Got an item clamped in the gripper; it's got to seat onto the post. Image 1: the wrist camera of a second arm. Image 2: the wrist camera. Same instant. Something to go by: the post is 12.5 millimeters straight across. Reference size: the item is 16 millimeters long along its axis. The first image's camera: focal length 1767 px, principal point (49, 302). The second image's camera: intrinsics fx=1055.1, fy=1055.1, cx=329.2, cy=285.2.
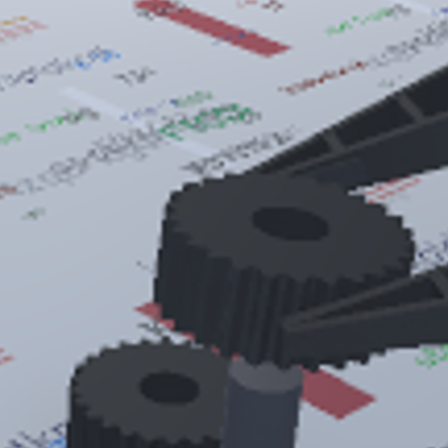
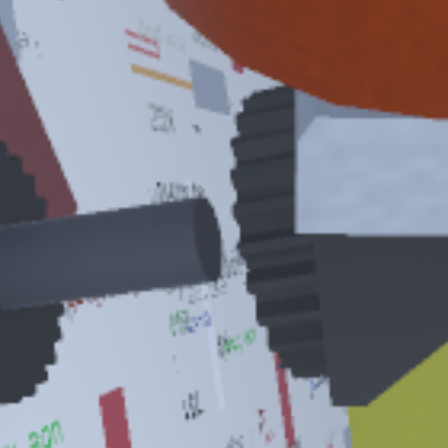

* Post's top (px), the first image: (266, 372)
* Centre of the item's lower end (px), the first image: (274, 308)
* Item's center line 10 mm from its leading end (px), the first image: (284, 254)
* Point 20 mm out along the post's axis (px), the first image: (279, 266)
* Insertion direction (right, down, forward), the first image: [-0.04, 0.87, 0.49]
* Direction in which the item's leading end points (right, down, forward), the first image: [-0.10, 0.88, 0.47]
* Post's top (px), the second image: (208, 239)
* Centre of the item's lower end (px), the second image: (283, 235)
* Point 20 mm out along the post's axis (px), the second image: (344, 220)
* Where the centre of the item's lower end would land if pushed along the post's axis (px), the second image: (207, 246)
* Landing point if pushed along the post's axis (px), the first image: (267, 367)

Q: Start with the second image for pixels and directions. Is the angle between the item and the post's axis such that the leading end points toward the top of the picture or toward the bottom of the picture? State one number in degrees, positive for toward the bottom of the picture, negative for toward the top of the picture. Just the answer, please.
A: 2

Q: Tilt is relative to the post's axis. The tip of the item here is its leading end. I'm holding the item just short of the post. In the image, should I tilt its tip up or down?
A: Up

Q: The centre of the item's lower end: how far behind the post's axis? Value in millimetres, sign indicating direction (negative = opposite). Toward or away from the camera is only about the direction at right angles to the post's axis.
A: -1

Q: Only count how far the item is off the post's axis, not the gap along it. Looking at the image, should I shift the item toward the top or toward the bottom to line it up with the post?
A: Shift it toward the top of the image.

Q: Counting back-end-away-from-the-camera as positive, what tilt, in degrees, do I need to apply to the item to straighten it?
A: 3 degrees

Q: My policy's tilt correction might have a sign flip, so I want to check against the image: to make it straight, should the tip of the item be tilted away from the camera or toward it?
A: The tip should be tilted toward the camera.

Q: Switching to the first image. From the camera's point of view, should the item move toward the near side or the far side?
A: Toward the near side.

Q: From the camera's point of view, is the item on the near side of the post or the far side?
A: The far side.
